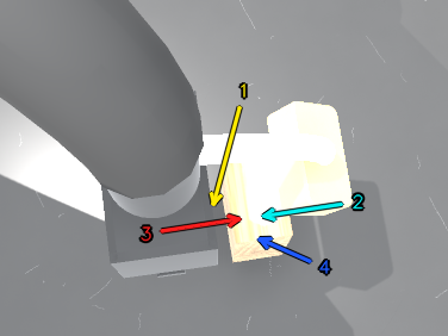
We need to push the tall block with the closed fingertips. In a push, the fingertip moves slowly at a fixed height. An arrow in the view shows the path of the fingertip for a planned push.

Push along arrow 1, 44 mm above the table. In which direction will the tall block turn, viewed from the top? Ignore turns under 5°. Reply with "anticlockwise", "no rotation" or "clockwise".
anticlockwise
